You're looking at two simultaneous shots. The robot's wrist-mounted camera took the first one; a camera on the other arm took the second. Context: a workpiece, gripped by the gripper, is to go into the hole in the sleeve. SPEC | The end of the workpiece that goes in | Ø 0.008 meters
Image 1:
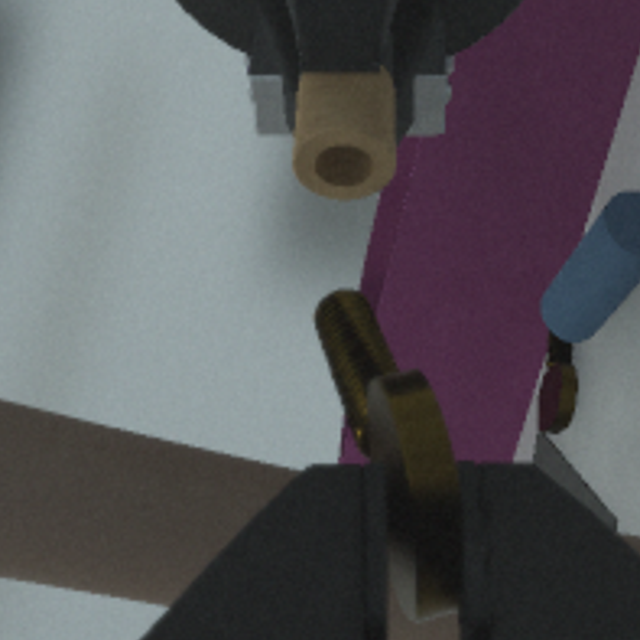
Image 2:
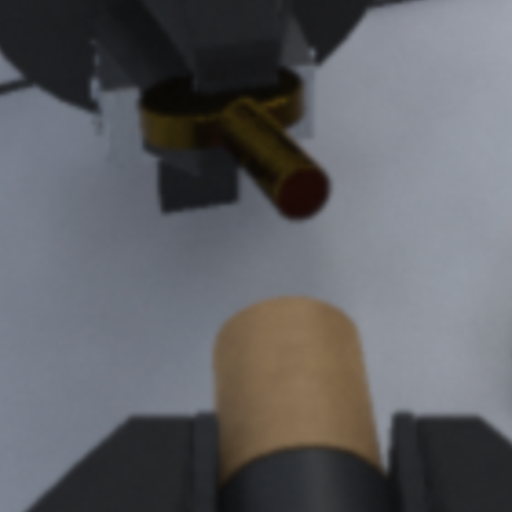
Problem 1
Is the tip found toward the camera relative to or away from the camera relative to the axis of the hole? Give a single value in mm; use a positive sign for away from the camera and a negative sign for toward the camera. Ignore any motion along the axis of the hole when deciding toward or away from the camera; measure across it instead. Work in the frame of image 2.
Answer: 0.5

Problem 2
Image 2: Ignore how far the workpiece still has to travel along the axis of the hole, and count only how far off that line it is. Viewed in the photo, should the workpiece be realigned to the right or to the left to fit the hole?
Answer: Left

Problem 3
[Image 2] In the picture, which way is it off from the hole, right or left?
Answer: right

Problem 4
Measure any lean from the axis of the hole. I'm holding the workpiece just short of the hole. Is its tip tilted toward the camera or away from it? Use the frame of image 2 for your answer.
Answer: Toward the camera.

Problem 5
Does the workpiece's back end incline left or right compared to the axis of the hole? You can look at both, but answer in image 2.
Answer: left
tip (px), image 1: (341, 312)
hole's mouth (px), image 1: (343, 166)
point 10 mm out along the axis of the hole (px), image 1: (342, 217)
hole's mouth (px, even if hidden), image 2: (286, 346)
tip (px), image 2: (303, 193)
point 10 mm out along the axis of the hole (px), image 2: (278, 274)
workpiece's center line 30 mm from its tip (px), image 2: (225, 107)
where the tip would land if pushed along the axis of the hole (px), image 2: (325, 344)
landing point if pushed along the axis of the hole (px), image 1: (344, 185)

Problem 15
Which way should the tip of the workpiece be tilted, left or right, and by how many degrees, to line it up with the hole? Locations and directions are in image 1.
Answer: Right, 15 degrees

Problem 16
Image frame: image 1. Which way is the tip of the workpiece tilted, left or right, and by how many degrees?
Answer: Left, 15 degrees

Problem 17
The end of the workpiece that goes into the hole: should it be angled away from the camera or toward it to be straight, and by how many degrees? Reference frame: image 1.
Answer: Toward the camera, 18°

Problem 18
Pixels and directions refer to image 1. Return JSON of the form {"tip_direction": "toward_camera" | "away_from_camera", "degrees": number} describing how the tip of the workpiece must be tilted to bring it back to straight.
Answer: {"tip_direction": "toward_camera", "degrees": 18}
